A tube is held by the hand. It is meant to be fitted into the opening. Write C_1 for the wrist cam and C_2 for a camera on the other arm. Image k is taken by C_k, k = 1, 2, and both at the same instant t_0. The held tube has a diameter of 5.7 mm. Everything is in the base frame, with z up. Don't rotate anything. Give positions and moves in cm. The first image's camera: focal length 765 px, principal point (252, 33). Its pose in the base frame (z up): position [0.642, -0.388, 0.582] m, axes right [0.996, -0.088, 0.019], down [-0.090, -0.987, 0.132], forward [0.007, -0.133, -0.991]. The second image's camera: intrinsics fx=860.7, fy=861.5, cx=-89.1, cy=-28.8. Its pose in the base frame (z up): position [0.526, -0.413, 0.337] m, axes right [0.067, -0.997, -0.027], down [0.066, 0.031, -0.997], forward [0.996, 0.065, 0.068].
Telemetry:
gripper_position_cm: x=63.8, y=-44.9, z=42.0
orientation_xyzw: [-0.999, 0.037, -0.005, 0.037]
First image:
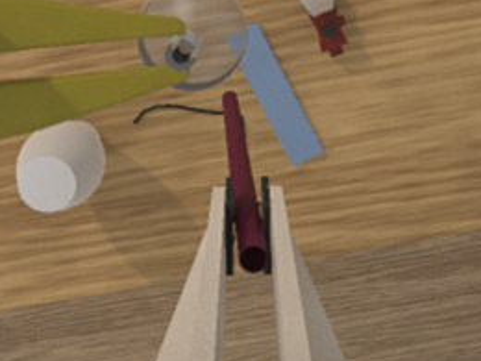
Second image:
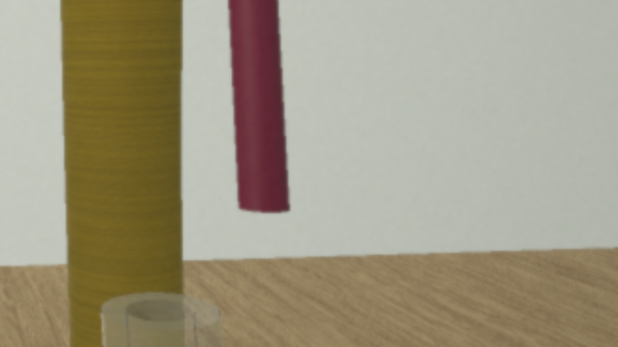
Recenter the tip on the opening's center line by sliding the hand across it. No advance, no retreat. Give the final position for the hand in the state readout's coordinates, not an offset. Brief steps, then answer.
Now at x=63.8, y=-44.9, z=42.0
Move by x=-1.6, y=1.6, z=0.0
x: 63.8 - 1.6 = 62.2
y: -44.9 + 1.6 = -43.3
z: 42.0 + 0.0 = 42.0
Answer: x=62.2, y=-43.3, z=42.0

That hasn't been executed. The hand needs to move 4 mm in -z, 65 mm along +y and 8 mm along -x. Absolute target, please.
x=63.0, y=-38.4, z=41.6

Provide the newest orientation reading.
[-0.999, 0.037, -0.005, 0.037]
